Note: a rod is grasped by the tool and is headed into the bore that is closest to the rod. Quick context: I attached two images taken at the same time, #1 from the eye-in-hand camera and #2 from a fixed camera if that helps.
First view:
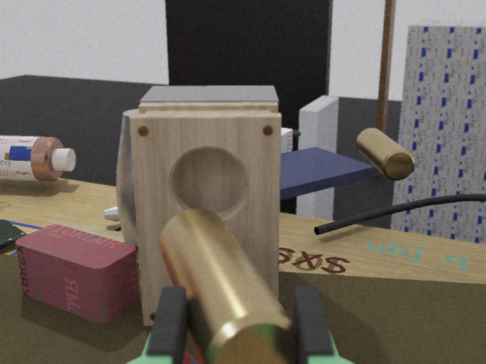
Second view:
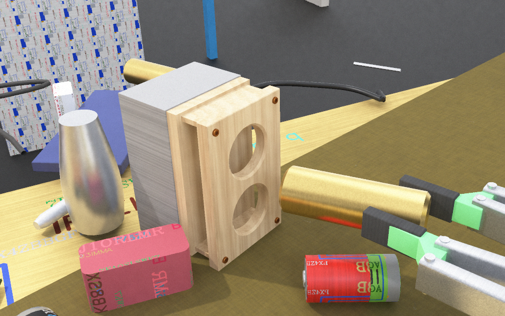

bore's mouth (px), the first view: x=208, y=185
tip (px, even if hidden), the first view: x=193, y=239
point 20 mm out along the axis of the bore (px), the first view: x=206, y=203
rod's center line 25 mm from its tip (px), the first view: x=209, y=269
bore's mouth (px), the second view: x=248, y=152
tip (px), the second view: x=286, y=188
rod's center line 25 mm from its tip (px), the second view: x=329, y=197
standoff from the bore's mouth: 30 mm
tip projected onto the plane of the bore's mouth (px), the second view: x=244, y=170
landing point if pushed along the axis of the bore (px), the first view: x=199, y=209
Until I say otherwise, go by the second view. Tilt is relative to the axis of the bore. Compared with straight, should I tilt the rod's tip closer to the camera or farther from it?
Farther from the camera.
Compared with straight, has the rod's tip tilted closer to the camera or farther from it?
Closer to the camera.
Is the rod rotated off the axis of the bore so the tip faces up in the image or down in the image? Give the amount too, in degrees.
down, 10.0 deg
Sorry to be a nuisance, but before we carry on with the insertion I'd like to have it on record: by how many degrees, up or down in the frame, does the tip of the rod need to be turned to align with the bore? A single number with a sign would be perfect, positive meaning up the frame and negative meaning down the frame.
+10.0°
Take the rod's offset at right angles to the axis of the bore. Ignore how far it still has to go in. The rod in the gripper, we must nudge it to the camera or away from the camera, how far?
To the camera, 3 mm.
